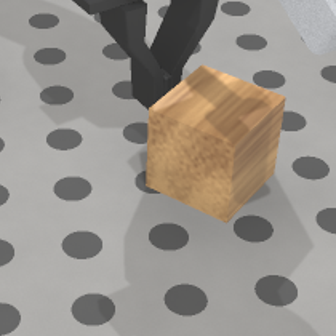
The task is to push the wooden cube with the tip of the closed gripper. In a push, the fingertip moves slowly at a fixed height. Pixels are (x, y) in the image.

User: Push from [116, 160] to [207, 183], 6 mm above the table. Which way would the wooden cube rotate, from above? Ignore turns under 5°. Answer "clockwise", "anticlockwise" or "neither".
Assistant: anticlockwise
